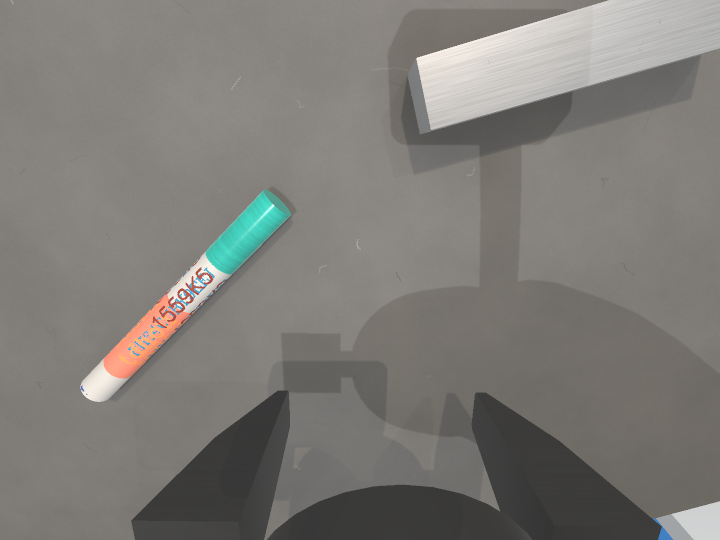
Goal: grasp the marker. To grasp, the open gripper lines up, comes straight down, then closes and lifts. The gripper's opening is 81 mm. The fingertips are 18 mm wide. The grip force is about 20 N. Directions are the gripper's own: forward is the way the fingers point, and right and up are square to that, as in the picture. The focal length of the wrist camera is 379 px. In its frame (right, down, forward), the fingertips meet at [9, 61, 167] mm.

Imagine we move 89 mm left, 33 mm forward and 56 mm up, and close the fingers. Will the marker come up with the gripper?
Yes

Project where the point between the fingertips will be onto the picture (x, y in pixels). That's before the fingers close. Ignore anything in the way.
[195, 263]

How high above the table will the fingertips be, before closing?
5 mm
